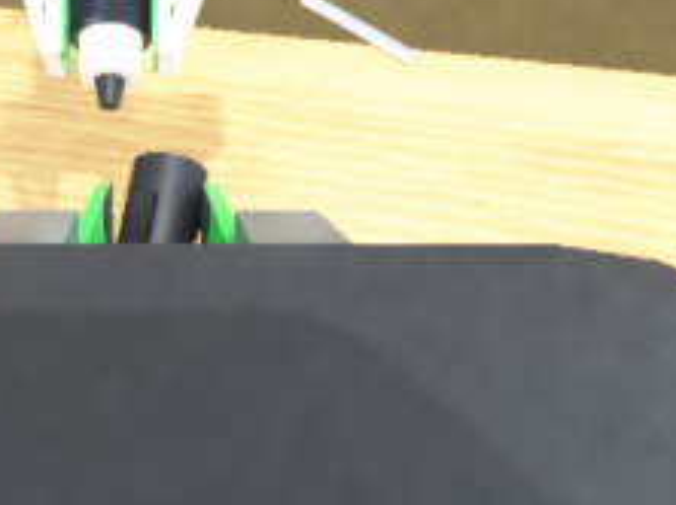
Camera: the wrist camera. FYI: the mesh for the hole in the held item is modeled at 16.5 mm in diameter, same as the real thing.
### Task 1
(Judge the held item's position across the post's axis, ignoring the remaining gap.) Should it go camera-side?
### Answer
Yes.
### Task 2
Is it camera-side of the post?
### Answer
No.
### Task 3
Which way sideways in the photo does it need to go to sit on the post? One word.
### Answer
left
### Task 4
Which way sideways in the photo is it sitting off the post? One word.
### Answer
right
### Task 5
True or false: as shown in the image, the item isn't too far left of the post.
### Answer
True
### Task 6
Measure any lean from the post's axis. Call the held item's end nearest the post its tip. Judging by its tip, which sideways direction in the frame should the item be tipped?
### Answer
Left
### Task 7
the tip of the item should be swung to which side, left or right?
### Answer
left
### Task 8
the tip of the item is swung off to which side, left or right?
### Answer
right
